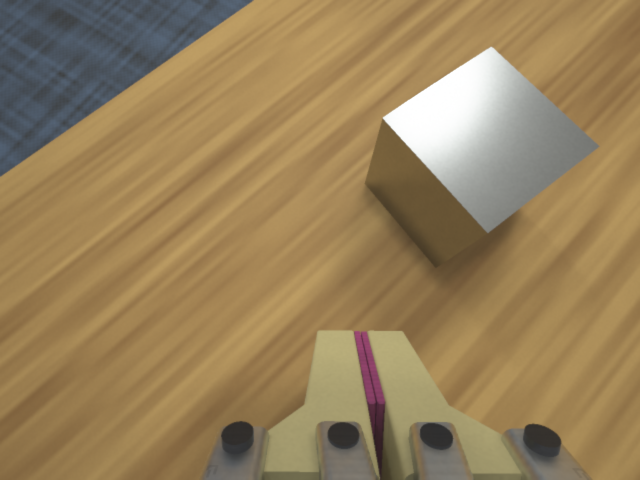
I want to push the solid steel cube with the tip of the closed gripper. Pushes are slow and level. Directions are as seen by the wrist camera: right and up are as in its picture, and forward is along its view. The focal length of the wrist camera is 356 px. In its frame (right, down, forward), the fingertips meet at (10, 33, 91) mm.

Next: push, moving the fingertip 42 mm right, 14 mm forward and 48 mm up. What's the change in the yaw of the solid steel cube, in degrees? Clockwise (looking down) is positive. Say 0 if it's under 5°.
-56
